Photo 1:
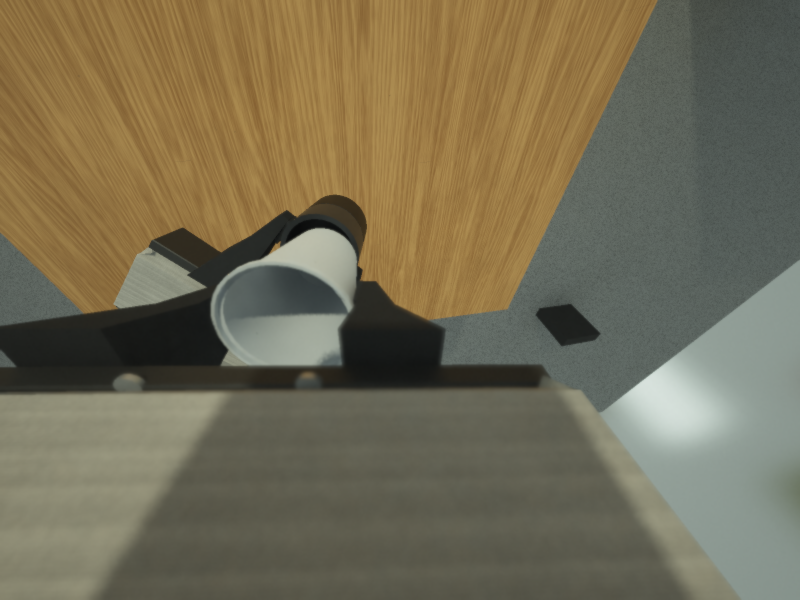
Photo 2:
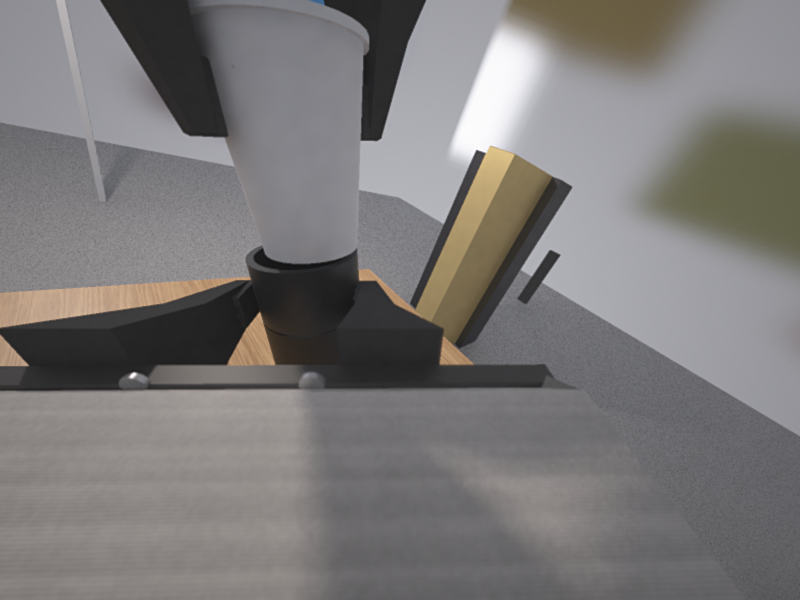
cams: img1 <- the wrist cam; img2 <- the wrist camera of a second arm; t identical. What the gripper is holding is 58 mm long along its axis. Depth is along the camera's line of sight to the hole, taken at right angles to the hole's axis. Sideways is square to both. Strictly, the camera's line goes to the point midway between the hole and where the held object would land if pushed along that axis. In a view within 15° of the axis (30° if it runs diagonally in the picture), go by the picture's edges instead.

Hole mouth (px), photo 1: x=320, y=253
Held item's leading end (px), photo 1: x=324, y=260
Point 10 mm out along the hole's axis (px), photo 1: x=315, y=260
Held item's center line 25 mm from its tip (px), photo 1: x=312, y=282
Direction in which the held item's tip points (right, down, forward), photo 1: [-0.03, -0.50, 0.86]
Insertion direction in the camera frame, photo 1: [-0.03, -0.50, 0.86]
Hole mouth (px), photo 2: x=304, y=251
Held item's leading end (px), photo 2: x=312, y=246
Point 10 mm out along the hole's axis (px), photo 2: x=299, y=224
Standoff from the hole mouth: 2.1 mm
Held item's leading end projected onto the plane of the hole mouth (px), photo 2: x=313, y=252
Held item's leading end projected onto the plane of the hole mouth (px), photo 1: x=325, y=258
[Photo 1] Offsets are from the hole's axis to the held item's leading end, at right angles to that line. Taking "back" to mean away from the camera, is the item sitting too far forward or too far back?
too far back
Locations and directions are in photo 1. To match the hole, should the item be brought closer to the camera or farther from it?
Closer
